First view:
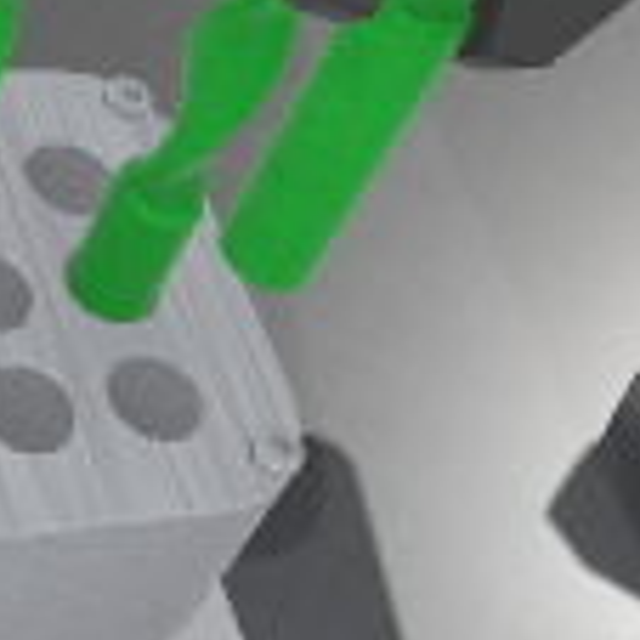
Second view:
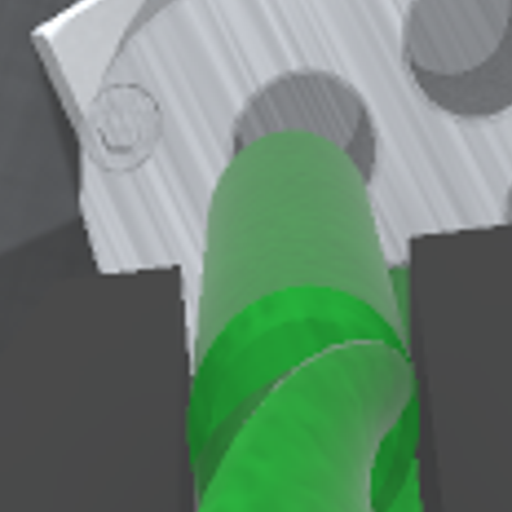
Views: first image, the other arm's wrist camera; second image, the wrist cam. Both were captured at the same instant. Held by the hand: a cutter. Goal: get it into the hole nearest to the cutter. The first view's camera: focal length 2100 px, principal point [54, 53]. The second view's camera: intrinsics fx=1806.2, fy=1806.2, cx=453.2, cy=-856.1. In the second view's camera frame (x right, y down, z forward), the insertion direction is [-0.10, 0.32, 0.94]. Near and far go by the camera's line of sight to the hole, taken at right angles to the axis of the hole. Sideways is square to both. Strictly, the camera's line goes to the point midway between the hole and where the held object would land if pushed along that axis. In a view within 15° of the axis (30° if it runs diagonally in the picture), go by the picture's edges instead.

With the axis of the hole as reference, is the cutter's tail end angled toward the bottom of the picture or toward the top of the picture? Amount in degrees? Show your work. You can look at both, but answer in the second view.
Leading end at [289, 218]
30 mm back along its center line: [301, 382]
If it were straight, that would be at [301, 382]
The difference has a component of 0.0 px toward the bottom of the picture
At about 26.42 px/mm, that's 0.0 / 26.42 = 0.0 mm
Its tail end leans asin(0.0 / 30) = 0° that way
Final answer: 0°
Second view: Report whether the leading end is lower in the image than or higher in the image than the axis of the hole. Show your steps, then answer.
Leading end at [289, 218], hole at [304, 154]
Gap along the axis ≈ 25.4 mm
Pushed straight in, it lands at [282, 134]
Its miss has a component of 20.8 px toward the top of the picture
Scale that way ≈ 15.41 px/mm
Offset = 20.8 / 15.41 = 1.3 mm
Final answer: Higher
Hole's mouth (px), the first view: [156, 395]
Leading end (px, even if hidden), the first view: [262, 256]
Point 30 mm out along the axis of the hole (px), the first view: [266, 209]
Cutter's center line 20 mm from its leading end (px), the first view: [347, 115]
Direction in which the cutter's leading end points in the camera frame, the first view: [-0.31, 0.68, 0.66]
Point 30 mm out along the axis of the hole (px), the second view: [318, 263]
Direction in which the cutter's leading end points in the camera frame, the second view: [-0.10, 0.32, 0.94]
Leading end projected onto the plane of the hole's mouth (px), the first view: [169, 410]
